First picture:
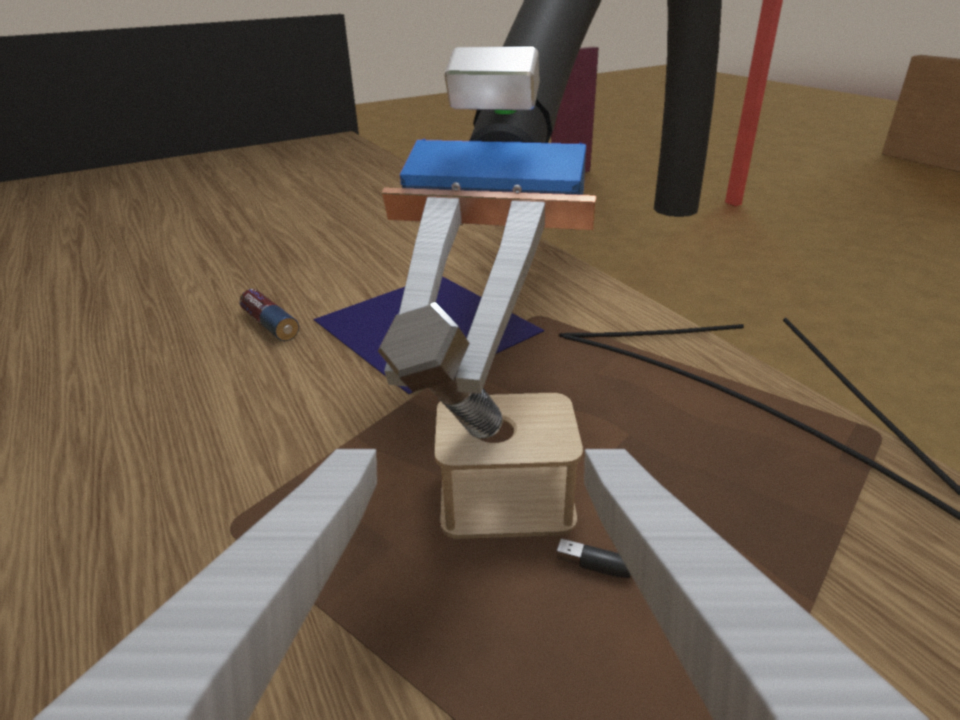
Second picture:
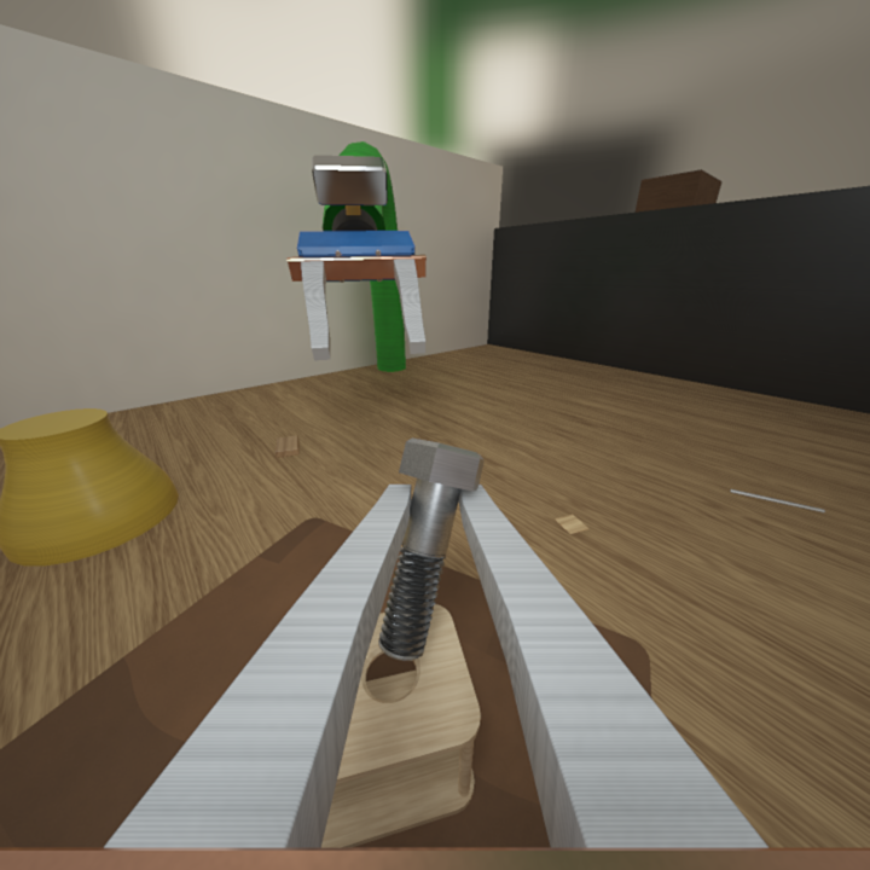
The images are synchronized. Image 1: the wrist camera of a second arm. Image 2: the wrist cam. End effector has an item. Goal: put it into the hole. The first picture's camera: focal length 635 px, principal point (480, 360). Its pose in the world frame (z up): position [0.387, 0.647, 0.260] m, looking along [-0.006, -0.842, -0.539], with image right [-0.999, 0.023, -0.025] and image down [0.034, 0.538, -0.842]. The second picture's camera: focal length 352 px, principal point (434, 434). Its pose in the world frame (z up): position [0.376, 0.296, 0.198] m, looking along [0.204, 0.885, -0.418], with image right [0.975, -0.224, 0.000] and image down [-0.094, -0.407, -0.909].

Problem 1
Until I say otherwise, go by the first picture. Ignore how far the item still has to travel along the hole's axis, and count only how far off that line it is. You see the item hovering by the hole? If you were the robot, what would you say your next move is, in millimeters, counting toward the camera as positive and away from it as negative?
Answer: -4 mm
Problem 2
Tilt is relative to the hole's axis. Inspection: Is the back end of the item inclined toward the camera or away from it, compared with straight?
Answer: The back end is inclined 26.0° toward the camera.
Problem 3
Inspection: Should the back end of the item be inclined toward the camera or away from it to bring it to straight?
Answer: The back end should be inclined 26.0° away from the camera.
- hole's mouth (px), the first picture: (494, 428)
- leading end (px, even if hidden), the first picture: (485, 421)
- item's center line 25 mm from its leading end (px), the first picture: (467, 400)
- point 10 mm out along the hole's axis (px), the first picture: (494, 412)
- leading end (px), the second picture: (400, 647)
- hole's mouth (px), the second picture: (391, 670)
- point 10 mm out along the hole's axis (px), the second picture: (389, 654)
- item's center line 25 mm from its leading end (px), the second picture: (415, 586)
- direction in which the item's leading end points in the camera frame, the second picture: [-0.23, 0.97, -0.07]
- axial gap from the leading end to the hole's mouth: 7 mm
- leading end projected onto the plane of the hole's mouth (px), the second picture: (401, 659)
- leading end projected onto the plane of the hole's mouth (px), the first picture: (485, 433)
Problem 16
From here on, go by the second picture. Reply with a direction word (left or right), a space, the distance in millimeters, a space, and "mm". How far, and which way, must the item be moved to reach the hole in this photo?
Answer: left 5 mm
